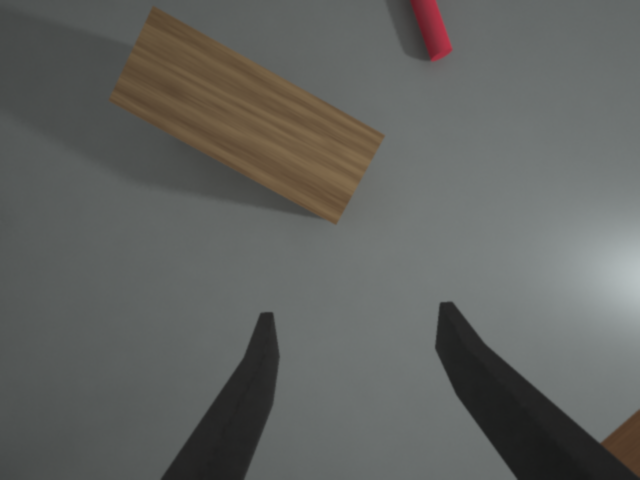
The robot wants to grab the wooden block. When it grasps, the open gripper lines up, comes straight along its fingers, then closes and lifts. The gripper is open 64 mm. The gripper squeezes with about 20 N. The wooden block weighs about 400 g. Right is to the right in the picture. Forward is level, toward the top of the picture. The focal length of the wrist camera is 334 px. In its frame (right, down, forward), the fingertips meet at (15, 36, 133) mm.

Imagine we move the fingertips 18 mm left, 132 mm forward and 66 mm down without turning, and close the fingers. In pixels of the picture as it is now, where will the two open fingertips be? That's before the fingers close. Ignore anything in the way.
(259, 65) and (372, 57)

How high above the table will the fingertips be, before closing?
75 mm

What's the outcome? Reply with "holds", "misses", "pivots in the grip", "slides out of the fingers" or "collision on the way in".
collision on the way in

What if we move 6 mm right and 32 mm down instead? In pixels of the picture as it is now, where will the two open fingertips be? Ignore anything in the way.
(299, 311) and (428, 304)

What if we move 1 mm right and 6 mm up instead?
(277, 341) and (444, 332)
